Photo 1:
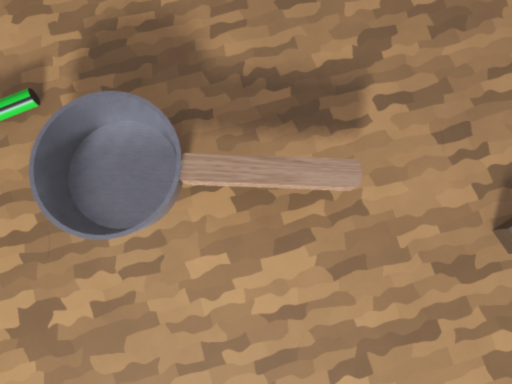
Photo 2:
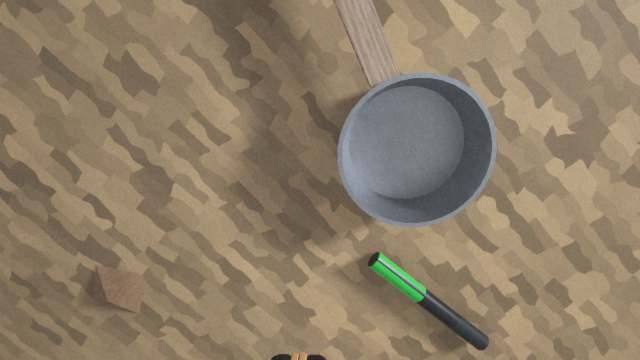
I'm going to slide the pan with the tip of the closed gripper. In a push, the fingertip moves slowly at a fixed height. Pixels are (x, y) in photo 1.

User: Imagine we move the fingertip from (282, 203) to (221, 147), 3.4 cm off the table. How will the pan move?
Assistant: It slides, and turns counterclockwise by about 25° (seen from above).
